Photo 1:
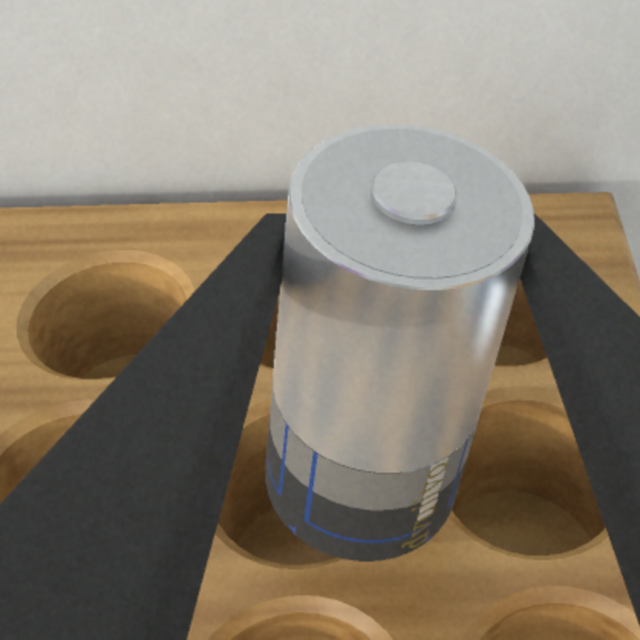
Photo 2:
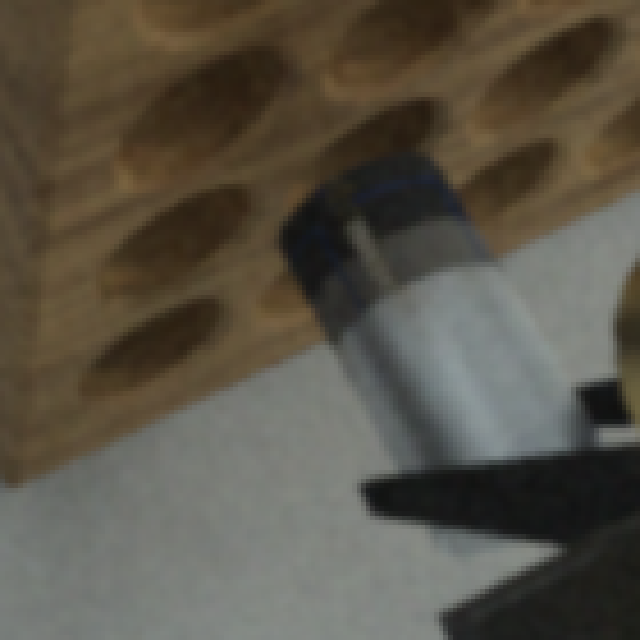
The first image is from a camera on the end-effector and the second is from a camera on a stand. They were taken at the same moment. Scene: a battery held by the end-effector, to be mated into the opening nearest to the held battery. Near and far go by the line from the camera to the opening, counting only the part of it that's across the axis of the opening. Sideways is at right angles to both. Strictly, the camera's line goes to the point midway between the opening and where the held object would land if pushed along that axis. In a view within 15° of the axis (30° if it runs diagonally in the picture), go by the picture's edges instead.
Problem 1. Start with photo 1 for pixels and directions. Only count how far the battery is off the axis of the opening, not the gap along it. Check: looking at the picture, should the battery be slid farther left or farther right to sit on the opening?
Farther left

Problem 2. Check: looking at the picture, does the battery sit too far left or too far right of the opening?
Too far right

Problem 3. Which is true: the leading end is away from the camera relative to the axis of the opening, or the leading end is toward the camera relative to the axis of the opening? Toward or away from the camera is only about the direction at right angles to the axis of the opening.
toward

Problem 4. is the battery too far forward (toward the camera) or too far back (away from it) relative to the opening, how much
too far forward, 6.4 mm

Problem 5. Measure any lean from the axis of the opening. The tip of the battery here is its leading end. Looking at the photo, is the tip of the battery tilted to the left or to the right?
To the left.
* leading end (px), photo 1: [361, 474]
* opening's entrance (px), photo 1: [301, 474]
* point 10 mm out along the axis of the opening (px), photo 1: [297, 432]
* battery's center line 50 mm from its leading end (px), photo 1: [412, 197]
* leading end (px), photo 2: [357, 206]
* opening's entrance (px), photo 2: [368, 163]
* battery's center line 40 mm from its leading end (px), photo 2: [491, 445]
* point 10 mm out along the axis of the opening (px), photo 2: [406, 214]
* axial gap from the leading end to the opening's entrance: 8.2 mm
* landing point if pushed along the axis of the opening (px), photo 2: [326, 163]
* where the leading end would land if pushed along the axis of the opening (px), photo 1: [362, 508]

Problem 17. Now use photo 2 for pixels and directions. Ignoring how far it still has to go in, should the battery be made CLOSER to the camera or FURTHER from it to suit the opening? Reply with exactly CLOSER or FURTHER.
FURTHER

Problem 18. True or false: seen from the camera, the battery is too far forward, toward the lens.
True

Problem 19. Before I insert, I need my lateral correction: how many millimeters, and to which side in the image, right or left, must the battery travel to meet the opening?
4.9 mm, right

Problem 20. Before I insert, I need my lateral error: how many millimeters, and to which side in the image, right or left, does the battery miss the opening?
4.9 mm, left
